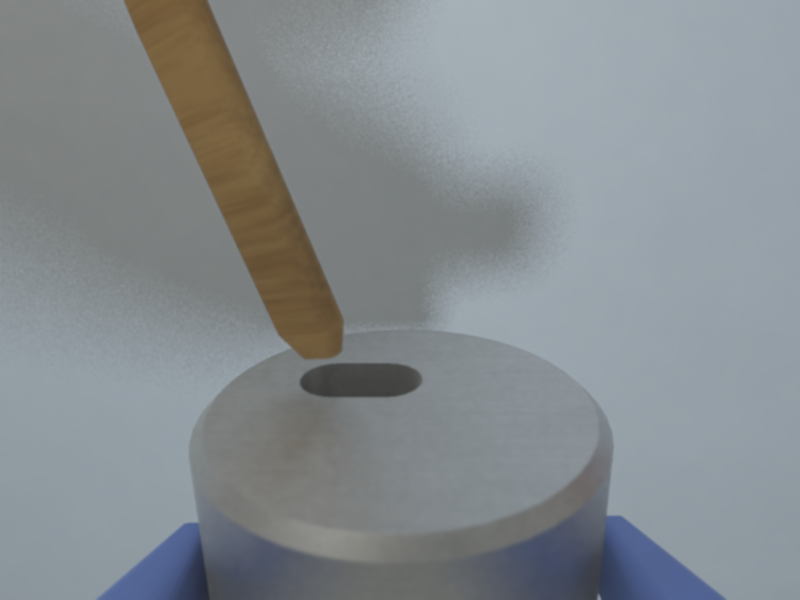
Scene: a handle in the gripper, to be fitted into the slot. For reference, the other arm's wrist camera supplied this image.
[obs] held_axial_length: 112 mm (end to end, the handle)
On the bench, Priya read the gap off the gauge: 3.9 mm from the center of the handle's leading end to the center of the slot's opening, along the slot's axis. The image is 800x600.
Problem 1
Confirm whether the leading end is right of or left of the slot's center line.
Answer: Left

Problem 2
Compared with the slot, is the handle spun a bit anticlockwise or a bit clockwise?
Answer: clockwise

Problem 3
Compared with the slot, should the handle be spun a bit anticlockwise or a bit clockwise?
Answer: anticlockwise

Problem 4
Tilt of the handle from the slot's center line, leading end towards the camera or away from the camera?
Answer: Towards

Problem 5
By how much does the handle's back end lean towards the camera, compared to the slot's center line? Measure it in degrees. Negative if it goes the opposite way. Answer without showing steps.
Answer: -2.1

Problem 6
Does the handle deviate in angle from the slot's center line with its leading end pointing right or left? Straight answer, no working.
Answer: Right

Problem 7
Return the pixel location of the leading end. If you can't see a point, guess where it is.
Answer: [322, 353]

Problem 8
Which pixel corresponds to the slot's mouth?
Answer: [361, 379]

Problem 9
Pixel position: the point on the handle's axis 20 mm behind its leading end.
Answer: [258, 210]

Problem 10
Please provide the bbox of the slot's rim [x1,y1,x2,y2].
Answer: [299, 363, 422, 397]

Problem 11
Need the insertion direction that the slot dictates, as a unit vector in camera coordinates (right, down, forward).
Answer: [0.02, 0.94, 0.34]

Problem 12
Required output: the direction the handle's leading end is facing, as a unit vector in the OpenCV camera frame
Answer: [0.35, 0.88, 0.32]

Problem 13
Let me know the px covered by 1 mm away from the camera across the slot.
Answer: 3.5

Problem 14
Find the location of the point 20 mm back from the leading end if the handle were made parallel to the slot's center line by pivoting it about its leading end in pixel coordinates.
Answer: [312, 200]

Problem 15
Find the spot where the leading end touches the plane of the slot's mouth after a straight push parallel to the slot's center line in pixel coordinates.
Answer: [324, 381]

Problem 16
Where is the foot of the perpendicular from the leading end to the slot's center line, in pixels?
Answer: [359, 352]
